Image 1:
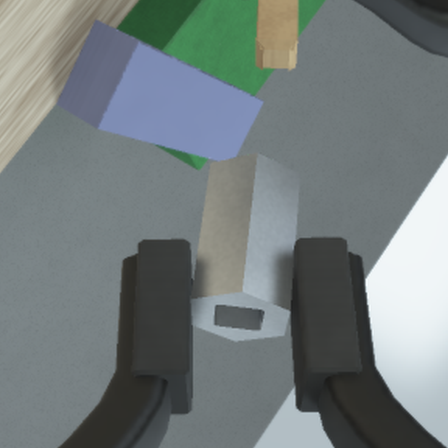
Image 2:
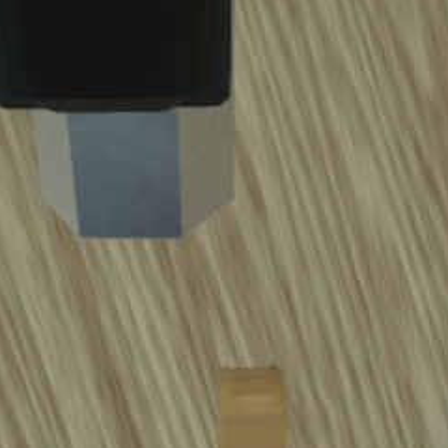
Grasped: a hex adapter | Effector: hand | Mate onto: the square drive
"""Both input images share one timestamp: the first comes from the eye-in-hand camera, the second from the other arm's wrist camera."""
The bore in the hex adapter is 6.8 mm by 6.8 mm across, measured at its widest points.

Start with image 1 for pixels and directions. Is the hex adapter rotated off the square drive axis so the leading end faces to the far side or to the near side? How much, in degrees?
1° to the far side

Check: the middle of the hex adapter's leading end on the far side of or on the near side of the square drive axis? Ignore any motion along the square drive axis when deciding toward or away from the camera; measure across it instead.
Far side

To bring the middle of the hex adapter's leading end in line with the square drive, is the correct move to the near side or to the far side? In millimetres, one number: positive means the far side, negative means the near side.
-9.1

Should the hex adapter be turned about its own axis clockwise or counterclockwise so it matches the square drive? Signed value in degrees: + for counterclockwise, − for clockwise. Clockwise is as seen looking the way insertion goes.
+4

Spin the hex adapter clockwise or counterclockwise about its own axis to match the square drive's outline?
Counterclockwise

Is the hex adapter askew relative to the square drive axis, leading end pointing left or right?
Right

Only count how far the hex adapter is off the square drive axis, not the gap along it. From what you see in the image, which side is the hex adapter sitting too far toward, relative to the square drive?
The left

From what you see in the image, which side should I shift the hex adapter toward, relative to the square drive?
The right

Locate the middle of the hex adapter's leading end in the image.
[253, 181]

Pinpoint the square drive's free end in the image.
[276, 59]

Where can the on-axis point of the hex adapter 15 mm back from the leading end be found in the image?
[244, 266]

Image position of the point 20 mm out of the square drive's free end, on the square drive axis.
[272, 163]

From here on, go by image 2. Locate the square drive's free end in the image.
[251, 380]

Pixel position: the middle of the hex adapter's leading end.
[138, 201]

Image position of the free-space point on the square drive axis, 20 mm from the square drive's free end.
[252, 178]

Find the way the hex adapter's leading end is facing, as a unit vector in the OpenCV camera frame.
[0.01, 0.75, 0.66]

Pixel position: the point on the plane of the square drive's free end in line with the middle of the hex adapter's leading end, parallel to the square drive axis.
[151, 366]

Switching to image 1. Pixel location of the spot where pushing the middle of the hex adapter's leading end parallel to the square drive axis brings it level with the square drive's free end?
[257, 97]

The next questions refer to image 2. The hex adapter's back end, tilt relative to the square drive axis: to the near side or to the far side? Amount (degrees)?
3° to the far side
